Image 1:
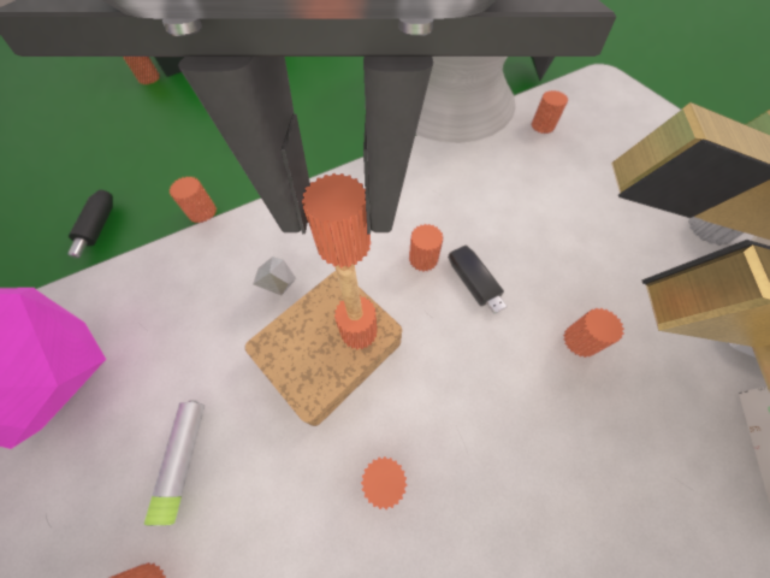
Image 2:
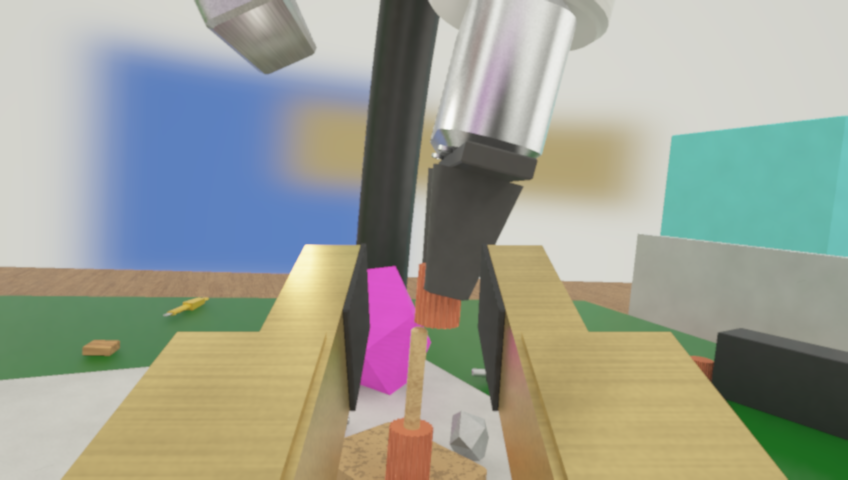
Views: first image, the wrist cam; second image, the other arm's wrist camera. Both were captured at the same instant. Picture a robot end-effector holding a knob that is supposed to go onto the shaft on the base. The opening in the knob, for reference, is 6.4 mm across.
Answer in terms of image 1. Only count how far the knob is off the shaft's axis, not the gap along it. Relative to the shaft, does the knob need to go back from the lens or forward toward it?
Forward toward the lens, 5.9 mm.

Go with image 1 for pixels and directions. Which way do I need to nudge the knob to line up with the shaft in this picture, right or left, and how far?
Left, 1.1 mm
